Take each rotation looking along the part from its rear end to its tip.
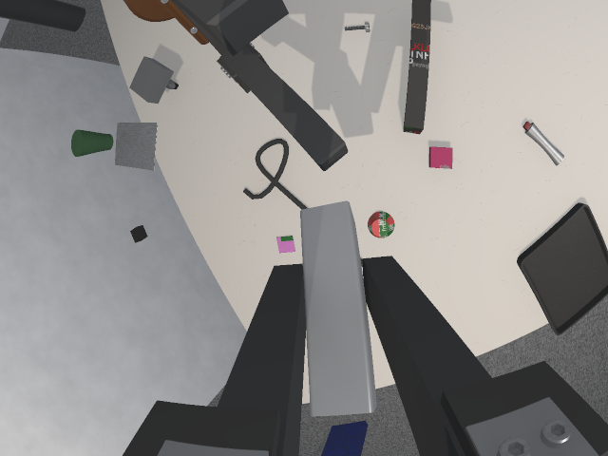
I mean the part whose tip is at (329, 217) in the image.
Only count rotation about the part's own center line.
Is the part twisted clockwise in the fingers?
No
